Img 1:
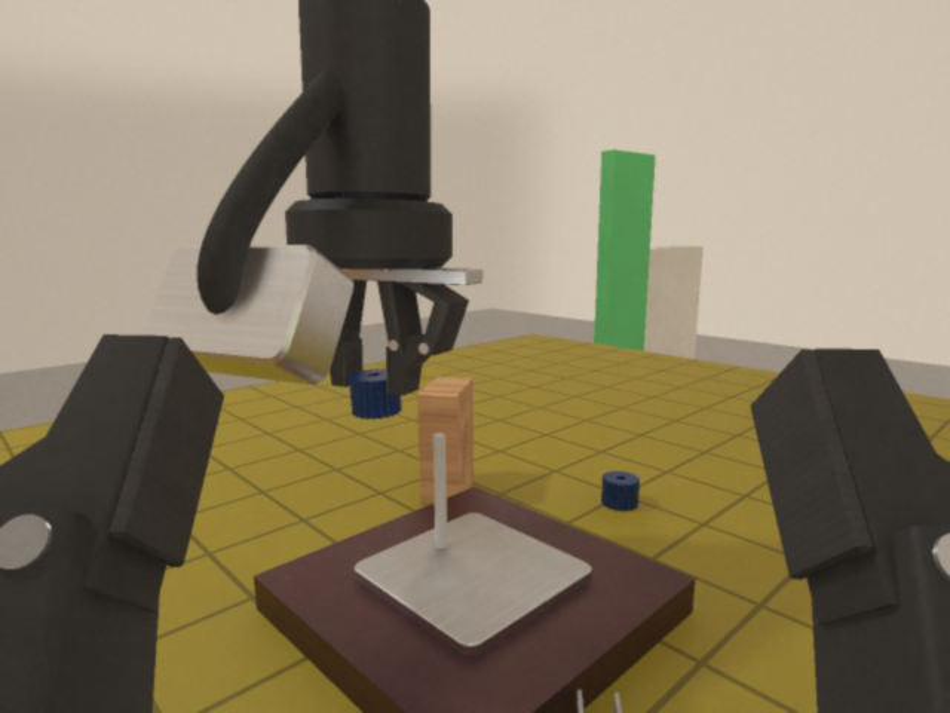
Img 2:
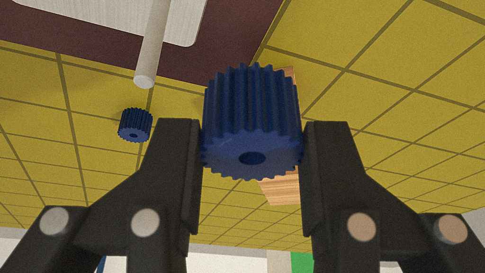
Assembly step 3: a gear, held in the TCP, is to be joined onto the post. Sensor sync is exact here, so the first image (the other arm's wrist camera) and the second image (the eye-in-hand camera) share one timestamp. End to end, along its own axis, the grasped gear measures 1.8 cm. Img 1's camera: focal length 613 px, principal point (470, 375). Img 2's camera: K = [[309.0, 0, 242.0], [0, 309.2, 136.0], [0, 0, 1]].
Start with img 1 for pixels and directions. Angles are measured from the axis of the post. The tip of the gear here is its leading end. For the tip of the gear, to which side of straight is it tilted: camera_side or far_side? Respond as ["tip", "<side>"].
["tip", "far_side"]

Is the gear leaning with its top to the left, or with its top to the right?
Top to the left

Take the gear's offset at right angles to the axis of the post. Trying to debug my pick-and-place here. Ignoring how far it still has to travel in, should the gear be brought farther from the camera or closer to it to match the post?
Closer
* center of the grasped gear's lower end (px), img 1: (377, 411)
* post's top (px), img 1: (439, 434)
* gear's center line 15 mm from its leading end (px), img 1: (374, 380)
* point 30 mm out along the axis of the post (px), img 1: (437, 370)
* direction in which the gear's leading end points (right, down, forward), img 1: [0.04, 0.96, 0.27]
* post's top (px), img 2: (143, 83)
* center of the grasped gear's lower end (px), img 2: (250, 96)
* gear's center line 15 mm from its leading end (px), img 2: (251, 147)
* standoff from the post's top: 8.6 mm
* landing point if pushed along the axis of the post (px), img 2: (250, 70)
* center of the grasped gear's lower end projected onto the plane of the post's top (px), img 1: (377, 429)
